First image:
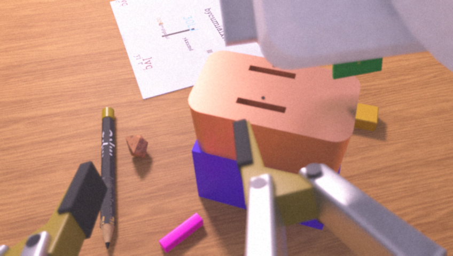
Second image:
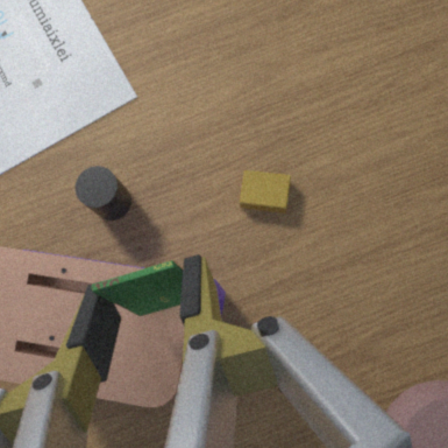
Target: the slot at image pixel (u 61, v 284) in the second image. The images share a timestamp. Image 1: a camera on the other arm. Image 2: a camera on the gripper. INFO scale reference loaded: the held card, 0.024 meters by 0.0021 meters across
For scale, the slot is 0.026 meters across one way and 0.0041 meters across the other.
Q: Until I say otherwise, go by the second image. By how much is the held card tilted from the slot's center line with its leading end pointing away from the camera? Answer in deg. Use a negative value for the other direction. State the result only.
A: -9.5

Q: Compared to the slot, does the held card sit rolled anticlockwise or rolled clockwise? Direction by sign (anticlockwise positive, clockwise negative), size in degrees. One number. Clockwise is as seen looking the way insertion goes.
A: 23.5

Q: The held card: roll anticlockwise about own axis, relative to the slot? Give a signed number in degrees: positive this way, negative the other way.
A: 23.5

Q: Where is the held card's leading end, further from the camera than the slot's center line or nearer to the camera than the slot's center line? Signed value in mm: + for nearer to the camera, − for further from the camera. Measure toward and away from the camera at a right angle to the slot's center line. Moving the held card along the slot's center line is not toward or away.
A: 43

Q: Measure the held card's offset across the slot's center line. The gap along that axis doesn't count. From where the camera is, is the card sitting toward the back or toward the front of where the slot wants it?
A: front
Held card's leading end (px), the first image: [356, 74]
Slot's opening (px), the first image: [272, 71]
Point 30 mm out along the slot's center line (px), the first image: [274, 28]
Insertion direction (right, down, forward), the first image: [0.06, 0.58, 0.82]
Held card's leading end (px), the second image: [173, 304]
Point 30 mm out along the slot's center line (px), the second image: [18, 281]
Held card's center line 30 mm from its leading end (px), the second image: [134, 278]
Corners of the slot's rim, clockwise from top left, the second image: [28, 273], [97, 284], [95, 295], [26, 284]
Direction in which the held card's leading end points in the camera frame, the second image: [0.25, 0.33, 0.91]
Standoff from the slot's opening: 10 mm
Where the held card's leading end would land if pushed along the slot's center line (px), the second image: [179, 303]
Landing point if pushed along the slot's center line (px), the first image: [352, 87]

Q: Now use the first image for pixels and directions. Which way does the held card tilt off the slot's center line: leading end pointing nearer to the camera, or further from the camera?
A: Nearer

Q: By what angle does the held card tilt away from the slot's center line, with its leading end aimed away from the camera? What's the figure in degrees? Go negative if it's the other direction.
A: -13.7

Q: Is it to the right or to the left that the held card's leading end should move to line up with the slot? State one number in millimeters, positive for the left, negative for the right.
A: 43

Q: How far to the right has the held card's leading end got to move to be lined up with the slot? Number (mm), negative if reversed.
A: -43
